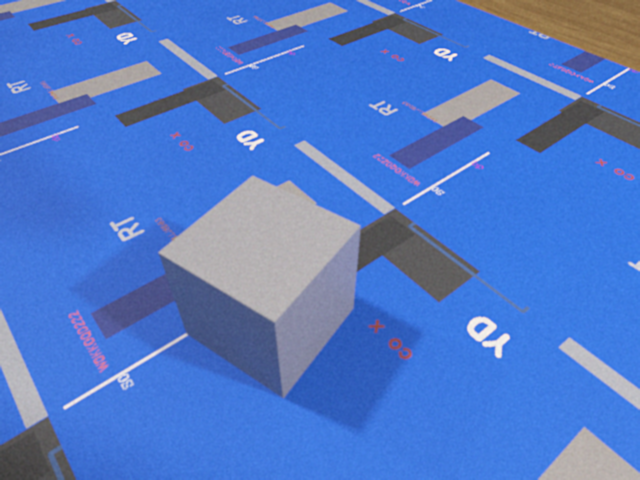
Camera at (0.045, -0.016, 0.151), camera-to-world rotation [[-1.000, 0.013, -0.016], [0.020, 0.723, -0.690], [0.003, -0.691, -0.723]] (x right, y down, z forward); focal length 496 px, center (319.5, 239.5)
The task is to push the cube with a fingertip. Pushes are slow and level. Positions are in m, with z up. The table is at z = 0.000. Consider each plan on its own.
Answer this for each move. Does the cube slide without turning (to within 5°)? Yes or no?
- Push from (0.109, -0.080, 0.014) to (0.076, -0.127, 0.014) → No
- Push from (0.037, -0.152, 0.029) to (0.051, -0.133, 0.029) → Yes
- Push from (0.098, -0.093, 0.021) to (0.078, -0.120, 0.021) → No
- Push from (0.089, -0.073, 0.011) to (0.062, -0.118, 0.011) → Yes
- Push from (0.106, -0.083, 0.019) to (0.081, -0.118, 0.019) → No
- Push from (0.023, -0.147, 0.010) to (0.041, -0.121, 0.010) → No
